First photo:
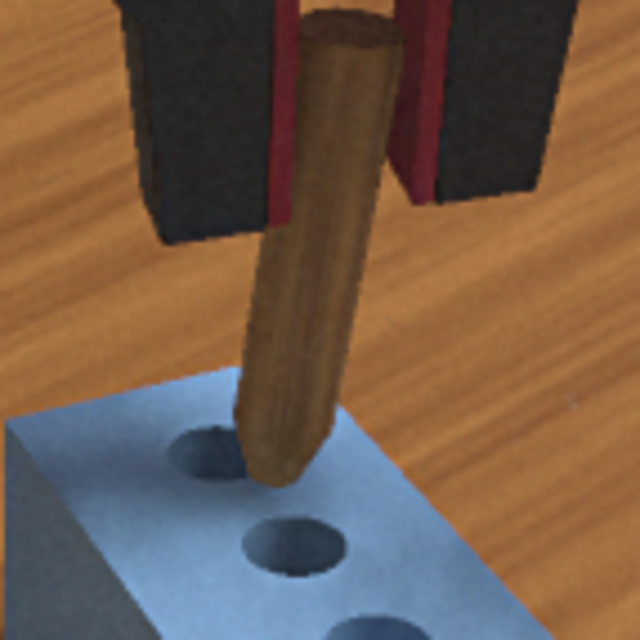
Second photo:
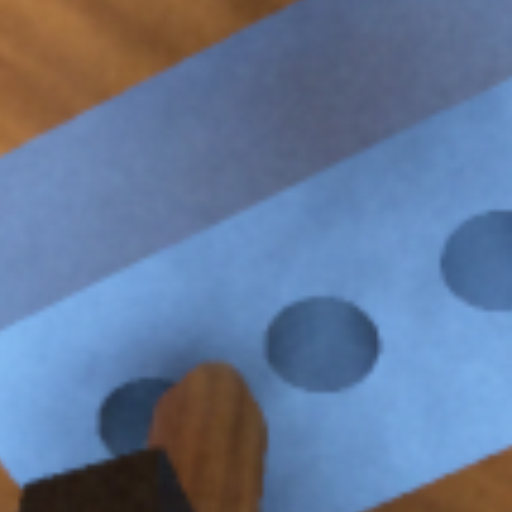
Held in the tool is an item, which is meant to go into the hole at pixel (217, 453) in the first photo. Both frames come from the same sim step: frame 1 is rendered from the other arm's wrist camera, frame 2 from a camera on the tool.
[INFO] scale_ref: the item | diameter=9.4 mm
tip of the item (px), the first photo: (273, 474)
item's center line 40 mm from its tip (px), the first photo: (347, 53)
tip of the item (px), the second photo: (217, 385)
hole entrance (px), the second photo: (152, 424)
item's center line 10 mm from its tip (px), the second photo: (203, 468)
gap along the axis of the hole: 1.7 mm
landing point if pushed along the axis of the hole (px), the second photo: (217, 371)
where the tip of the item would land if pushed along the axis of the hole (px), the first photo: (272, 490)

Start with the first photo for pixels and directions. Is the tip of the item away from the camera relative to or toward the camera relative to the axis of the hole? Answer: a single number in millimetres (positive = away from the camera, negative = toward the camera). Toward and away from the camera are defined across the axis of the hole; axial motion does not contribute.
-5.9

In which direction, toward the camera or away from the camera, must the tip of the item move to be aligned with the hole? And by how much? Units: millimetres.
away, 5.9 mm

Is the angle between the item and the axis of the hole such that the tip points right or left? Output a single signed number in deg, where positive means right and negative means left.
-5

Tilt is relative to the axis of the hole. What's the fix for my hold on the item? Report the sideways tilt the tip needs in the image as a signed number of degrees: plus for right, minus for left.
5°

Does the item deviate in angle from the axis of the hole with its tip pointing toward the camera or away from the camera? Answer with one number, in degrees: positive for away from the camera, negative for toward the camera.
-5

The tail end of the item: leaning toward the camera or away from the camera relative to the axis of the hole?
away

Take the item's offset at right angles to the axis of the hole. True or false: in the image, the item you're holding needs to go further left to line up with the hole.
True

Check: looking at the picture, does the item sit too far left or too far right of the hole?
Too far right

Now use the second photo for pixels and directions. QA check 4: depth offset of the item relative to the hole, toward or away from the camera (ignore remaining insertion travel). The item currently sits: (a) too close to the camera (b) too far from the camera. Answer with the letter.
a

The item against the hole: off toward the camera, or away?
toward the camera
